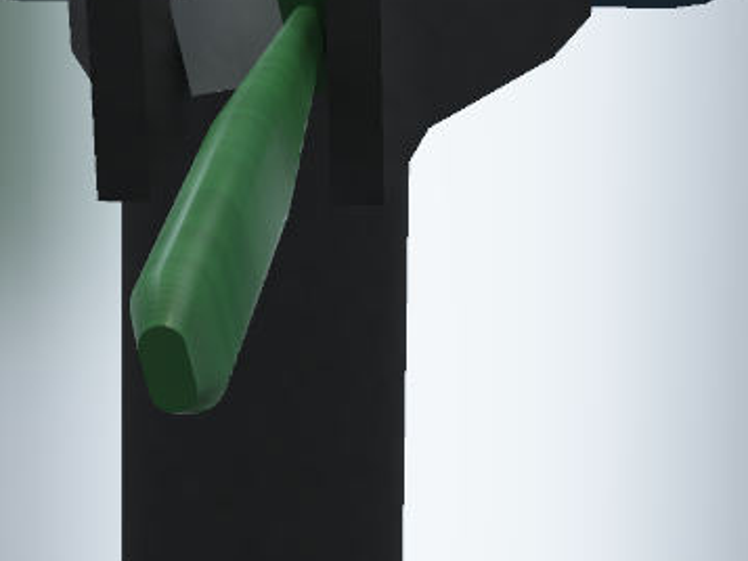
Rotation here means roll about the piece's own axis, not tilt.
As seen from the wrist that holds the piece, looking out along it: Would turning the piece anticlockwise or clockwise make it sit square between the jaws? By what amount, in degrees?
anticlockwise, 11 degrees
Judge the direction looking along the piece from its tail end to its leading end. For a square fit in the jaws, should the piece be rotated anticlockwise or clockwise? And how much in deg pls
anticlockwise, 11 degrees
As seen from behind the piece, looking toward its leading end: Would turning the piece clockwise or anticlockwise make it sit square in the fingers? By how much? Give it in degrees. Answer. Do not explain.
anticlockwise, 11 degrees
